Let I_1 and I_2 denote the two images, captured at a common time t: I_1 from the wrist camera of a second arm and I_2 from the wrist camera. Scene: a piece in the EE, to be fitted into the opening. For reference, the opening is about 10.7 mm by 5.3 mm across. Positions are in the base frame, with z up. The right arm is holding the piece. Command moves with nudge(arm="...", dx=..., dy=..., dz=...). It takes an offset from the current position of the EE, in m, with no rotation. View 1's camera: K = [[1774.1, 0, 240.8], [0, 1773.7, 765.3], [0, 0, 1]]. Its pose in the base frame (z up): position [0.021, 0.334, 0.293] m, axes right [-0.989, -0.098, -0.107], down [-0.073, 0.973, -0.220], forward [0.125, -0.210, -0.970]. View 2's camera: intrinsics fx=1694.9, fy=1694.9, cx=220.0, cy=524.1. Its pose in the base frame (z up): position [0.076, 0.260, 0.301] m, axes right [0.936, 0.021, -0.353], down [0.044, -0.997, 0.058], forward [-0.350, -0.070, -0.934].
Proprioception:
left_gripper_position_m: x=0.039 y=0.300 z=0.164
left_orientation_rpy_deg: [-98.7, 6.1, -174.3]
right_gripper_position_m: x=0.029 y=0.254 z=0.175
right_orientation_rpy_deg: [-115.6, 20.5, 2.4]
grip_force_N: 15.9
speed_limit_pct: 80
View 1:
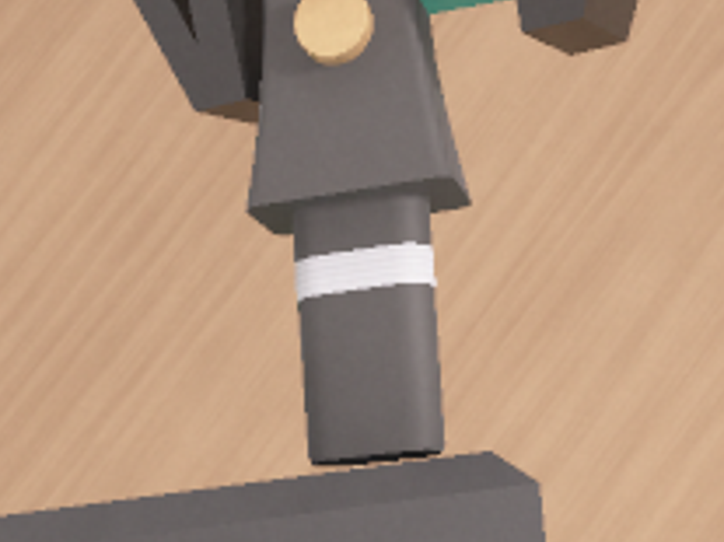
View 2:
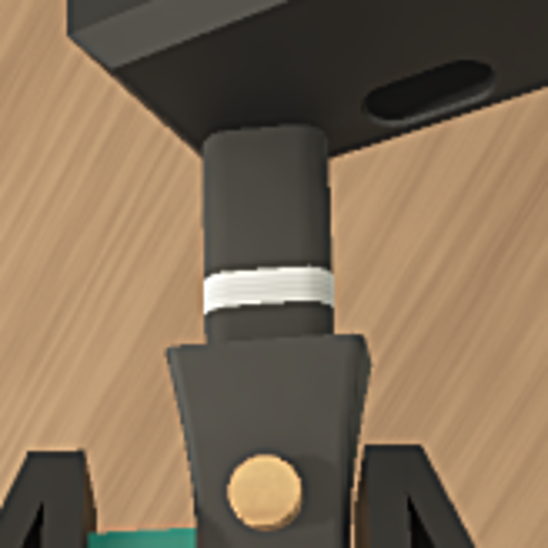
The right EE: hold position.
nudge(arm="right", dx=0.000, dy=0.000, dz=0.000)
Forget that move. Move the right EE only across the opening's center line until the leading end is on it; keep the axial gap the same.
nudge(arm="right", dx=0.014, dy=0.003, dz=0.000)
